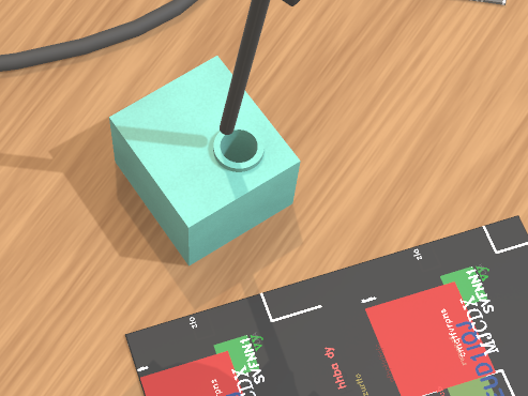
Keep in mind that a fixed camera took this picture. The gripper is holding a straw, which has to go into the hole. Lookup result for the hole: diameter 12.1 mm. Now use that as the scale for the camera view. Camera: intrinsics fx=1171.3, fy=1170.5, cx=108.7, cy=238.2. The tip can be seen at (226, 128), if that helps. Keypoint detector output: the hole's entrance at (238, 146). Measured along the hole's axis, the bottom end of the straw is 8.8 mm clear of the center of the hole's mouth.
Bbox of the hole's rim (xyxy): [220, 129, 257, 162]
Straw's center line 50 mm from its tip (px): (248, 48)
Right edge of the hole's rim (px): (257, 147)
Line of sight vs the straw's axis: 27°
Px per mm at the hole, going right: 3.1
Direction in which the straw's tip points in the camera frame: [-0.02, 0.36, 0.93]
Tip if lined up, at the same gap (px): (239, 132)
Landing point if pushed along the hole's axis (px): (225, 141)
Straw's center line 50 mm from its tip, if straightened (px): (231, 40)

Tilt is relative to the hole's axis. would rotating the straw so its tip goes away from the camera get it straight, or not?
no

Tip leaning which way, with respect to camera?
Away from the camera.

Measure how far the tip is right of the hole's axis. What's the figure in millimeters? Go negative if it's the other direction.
-4

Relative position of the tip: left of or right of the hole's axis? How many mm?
Left, 4 mm

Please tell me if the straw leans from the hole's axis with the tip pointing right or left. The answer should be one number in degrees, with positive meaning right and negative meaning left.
-5

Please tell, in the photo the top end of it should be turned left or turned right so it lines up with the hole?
left

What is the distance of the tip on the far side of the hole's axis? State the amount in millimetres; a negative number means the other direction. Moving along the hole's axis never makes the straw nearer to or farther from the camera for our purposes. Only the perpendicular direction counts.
1
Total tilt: 6°
